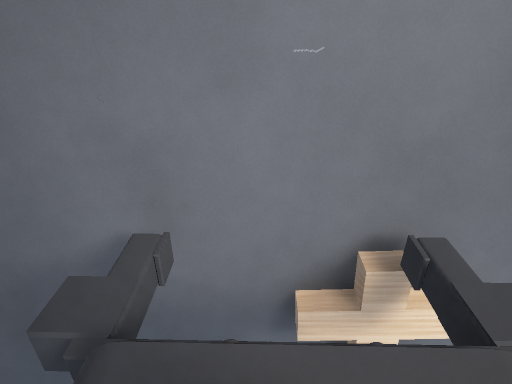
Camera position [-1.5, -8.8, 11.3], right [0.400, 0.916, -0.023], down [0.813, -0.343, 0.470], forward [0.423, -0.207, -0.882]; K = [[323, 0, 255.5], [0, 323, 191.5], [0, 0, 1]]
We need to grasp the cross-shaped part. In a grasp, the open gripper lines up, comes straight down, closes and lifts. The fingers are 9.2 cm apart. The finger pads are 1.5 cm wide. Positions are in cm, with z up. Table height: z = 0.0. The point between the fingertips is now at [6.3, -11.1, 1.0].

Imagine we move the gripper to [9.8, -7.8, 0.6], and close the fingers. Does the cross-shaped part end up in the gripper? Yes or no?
Yes

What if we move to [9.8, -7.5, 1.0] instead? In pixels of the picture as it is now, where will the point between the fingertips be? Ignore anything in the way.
[398, 283]

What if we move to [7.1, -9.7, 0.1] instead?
[322, 238]

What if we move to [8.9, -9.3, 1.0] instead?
[349, 281]
